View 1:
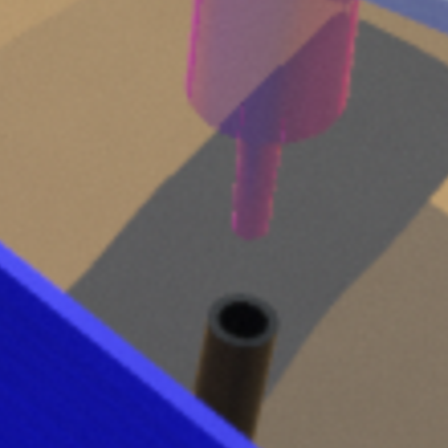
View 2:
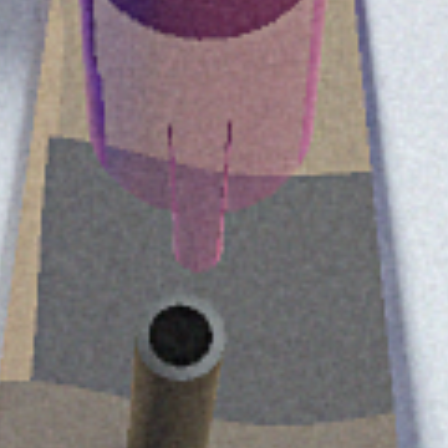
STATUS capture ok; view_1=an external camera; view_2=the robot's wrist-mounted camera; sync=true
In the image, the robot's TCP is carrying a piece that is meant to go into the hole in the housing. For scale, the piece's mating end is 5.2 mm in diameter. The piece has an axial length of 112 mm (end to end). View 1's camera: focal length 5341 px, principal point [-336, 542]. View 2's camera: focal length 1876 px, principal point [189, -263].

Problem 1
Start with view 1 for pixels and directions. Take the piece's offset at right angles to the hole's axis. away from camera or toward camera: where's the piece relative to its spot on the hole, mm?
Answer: away from camera, 2 mm
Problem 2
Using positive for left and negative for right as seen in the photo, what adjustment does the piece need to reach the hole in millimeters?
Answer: -1 mm
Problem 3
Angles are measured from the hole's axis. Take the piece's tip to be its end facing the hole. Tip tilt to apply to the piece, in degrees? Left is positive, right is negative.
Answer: +3°
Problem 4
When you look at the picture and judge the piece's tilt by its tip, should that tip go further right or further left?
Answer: The tip should go further left.
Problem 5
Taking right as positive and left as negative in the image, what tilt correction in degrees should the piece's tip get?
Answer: -3°
